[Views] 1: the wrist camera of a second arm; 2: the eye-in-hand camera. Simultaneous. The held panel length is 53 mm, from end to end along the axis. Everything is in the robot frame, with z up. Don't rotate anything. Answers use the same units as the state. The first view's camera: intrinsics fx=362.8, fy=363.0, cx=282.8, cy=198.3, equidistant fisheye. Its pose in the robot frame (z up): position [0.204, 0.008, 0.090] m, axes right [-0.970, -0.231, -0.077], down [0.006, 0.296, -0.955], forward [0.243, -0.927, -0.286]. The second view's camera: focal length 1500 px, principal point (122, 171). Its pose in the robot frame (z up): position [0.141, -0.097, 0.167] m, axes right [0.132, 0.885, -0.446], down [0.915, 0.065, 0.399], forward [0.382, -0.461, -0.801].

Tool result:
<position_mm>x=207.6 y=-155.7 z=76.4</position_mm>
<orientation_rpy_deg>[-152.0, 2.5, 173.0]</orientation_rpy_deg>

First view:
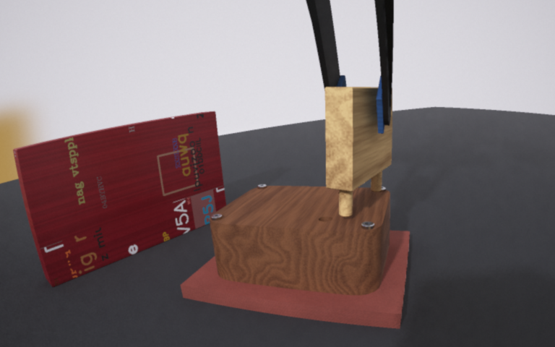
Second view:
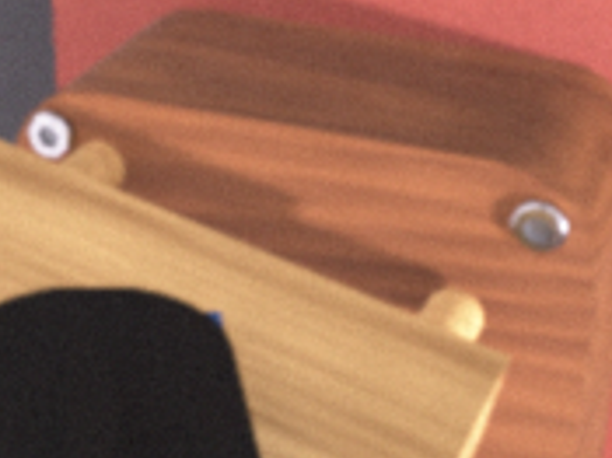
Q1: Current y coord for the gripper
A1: -155.7
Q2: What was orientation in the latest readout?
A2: [-152.0, 2.5, 173.0]
